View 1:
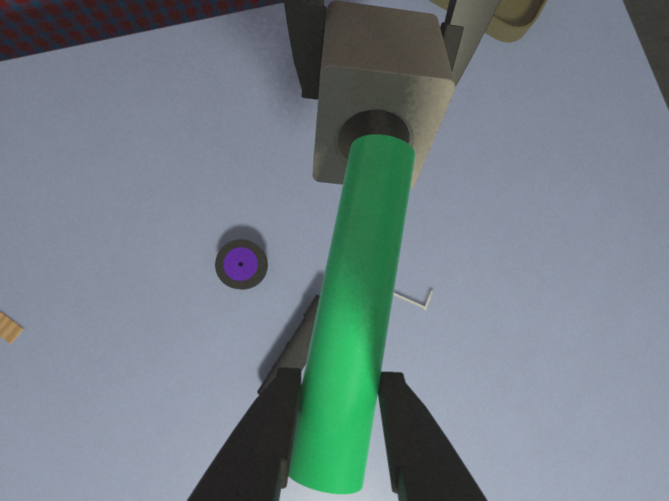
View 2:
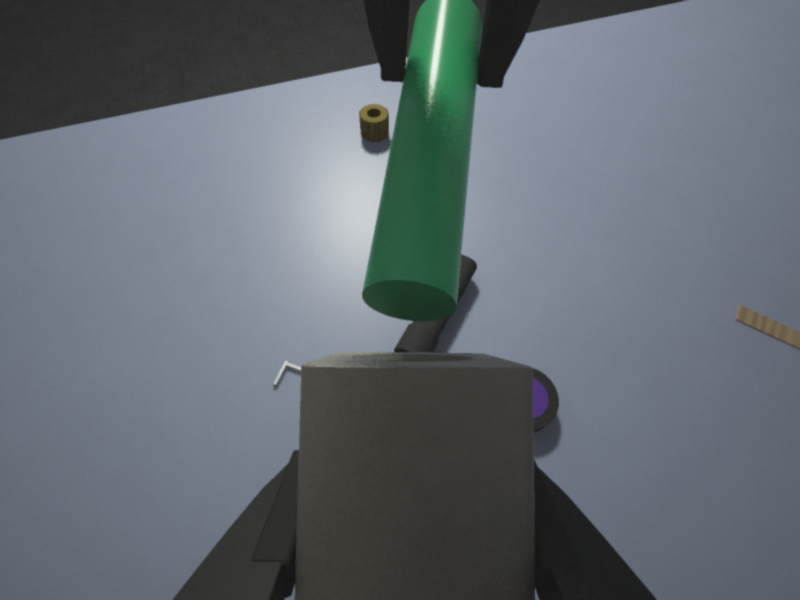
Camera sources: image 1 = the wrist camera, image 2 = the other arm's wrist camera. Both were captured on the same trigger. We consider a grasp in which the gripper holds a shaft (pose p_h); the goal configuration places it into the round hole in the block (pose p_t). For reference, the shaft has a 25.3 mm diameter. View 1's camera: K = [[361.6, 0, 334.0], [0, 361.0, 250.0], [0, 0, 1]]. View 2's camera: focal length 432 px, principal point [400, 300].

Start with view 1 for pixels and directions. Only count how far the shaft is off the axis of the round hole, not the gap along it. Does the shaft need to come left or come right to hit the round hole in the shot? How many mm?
Left, 3.5 mm
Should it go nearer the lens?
No
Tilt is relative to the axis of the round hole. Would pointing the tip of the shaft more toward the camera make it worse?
Yes
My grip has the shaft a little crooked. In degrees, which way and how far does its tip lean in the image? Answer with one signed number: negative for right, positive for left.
-12°
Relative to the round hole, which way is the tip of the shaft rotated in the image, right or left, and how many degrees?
Right, 12 degrees
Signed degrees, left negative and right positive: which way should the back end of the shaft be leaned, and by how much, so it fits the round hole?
+12°
